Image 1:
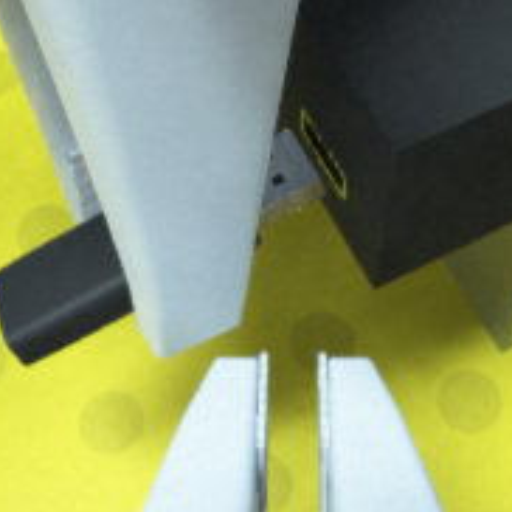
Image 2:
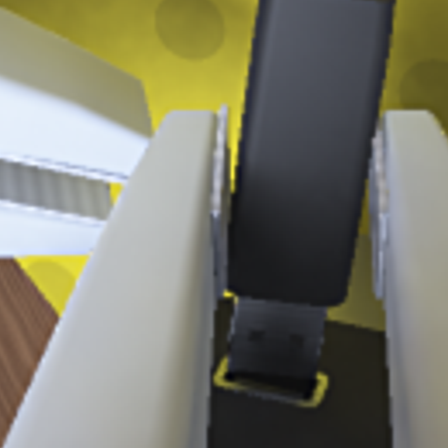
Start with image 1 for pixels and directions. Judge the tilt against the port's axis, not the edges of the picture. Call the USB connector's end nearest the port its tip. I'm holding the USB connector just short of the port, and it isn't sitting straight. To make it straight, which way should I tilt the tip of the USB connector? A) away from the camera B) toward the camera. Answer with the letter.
A
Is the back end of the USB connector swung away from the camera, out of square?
Yes
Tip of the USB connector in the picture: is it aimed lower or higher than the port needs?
higher
